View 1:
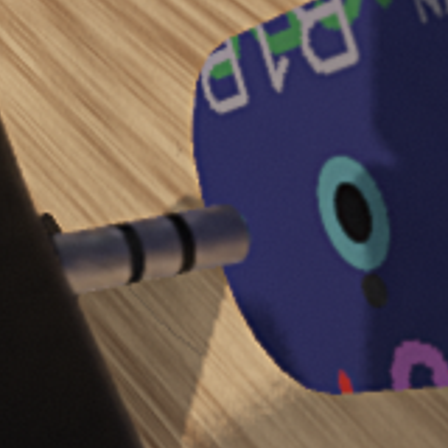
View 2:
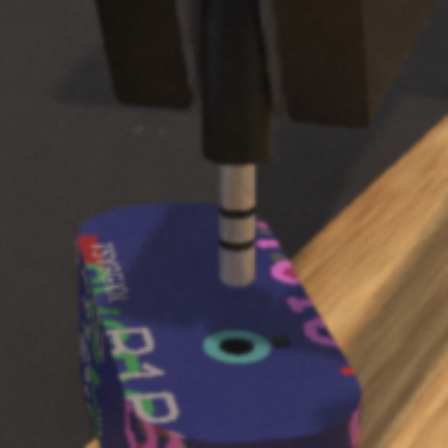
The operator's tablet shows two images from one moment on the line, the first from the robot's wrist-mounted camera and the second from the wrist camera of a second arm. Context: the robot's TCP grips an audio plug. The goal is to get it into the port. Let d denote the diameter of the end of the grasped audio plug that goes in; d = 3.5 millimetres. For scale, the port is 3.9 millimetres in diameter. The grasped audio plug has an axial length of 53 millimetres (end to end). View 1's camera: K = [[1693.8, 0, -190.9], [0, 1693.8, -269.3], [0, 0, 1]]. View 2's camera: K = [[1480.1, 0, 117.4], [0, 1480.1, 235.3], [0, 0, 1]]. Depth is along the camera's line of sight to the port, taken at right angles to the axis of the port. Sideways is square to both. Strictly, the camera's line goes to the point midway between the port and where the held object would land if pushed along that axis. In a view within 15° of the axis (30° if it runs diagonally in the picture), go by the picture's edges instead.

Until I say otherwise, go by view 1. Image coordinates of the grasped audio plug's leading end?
(238, 231)
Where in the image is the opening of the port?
(353, 212)
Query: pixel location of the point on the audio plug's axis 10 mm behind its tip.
(96, 258)
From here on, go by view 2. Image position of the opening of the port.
(236, 346)
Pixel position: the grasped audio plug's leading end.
(237, 282)
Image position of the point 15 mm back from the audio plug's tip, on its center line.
(237, 144)
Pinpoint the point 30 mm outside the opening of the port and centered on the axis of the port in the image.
(246, 74)
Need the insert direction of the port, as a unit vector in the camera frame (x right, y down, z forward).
[0.00, 0.91, 0.42]
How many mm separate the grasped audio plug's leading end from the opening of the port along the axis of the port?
7.9 mm
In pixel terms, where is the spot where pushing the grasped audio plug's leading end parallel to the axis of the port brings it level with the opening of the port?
(234, 350)
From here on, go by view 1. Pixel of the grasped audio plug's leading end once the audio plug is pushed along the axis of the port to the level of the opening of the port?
(345, 207)
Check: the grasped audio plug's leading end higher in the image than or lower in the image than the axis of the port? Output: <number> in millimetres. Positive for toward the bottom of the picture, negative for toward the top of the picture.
-0.4
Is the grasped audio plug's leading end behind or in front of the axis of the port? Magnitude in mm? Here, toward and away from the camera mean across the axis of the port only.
0.6 mm behind
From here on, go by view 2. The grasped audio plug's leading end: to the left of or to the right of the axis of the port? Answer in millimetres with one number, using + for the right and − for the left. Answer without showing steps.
-0.2
